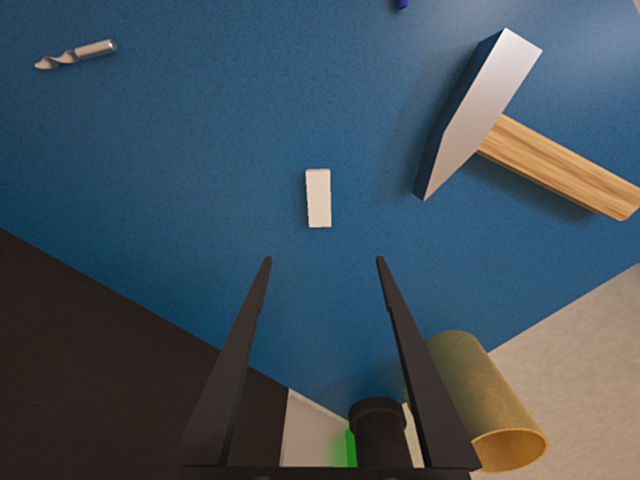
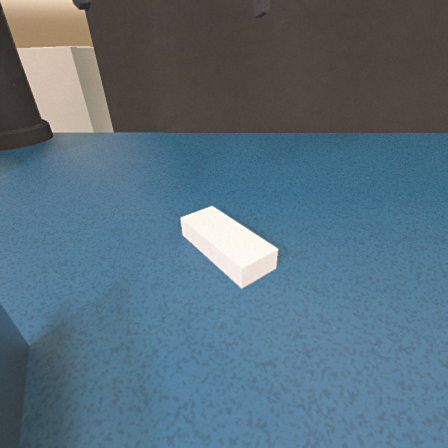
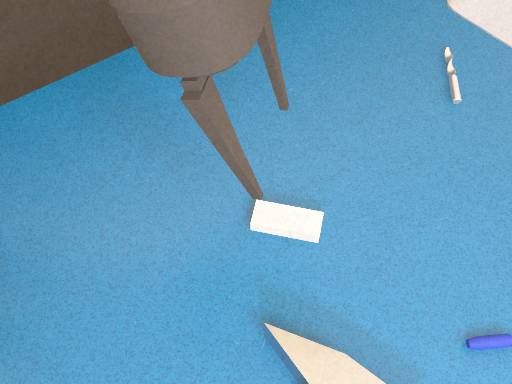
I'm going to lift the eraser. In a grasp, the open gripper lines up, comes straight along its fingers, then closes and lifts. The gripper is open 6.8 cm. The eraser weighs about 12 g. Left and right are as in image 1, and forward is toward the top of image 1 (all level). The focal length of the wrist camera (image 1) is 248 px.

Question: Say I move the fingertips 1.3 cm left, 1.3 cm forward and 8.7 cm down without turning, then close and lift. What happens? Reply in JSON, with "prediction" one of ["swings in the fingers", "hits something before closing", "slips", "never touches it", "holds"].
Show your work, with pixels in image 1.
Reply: Open fingertips: (274, 202) and (345, 201)
Their height above the table: 1.7 cm
Way in: clear.
Between the pads: nothing. They close 0.4 cm short of it.
Answer: {"prediction": "never touches it"}
